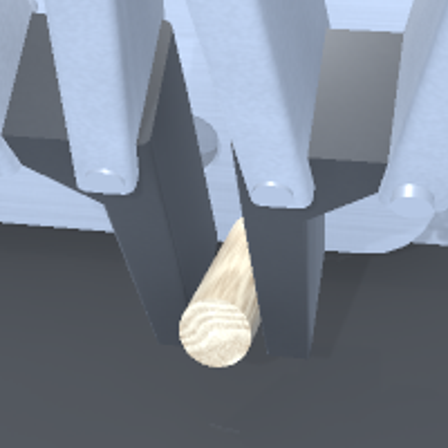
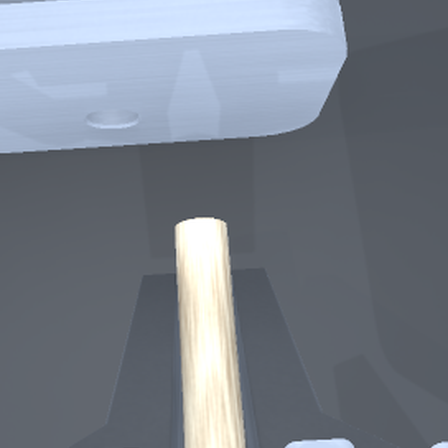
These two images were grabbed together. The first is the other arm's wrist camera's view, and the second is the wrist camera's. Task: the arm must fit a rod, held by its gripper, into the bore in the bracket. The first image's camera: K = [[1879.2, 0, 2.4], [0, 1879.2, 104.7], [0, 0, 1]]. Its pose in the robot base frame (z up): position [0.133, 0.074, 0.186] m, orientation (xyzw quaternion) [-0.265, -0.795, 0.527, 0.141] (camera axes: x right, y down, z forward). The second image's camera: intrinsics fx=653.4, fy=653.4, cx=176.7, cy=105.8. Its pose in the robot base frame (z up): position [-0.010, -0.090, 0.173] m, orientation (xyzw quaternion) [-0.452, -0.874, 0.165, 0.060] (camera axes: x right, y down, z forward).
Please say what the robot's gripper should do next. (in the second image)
Swing the rod's rear end 9.2° away from the camera, pivoting on its tip. Shift the rod 14.7 mm left and 4.3 mm towards the camera. Then slide it straight in.
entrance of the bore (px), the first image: (186, 145)
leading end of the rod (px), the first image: (260, 242)
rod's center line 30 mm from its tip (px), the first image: (222, 317)
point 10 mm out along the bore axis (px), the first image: (173, 173)
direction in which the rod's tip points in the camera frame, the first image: [0.29, -0.25, 0.92]
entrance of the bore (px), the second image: (112, 119)
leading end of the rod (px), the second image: (200, 226)
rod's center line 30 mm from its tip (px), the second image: (213, 415)
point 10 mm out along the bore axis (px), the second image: (113, 174)
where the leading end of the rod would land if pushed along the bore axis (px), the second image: (193, 123)
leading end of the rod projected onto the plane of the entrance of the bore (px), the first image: (281, 183)
